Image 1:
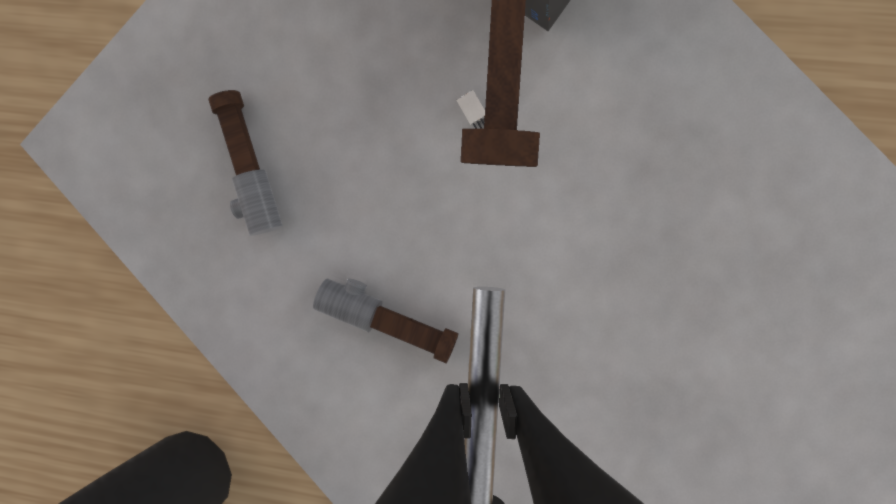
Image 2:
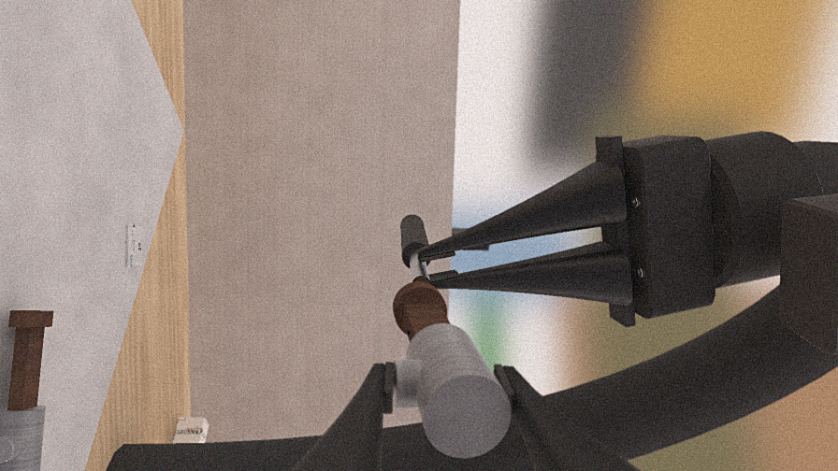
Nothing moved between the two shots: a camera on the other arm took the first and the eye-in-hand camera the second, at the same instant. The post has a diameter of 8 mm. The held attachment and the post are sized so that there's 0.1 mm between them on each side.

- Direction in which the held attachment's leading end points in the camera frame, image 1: [-0.05, 0.99, 0.16]
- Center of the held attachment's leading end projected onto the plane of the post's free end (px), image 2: [415, 283]
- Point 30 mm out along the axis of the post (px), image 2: [424, 306]
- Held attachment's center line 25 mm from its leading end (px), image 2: [428, 328]
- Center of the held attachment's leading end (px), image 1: [498, 164]
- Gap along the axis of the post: 31 mm
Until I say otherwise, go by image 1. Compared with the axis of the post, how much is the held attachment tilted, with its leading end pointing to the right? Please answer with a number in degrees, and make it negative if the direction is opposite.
0
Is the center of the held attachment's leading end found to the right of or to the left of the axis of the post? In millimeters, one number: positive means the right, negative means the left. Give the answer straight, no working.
1
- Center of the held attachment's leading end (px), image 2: [417, 305]
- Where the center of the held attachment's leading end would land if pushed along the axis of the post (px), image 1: [491, 287]
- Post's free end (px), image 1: [489, 288]
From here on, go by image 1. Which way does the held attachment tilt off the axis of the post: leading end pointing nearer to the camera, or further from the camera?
Further
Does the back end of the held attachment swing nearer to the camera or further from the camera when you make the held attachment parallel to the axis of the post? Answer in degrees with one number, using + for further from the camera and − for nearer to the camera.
6
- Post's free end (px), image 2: [421, 284]
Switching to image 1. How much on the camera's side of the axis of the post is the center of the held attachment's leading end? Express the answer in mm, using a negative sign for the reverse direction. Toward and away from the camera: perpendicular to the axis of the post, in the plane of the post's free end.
-2
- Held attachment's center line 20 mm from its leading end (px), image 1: [504, 81]
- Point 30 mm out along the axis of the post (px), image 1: [496, 166]
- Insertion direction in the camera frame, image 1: [-0.05, 1.00, 0.06]
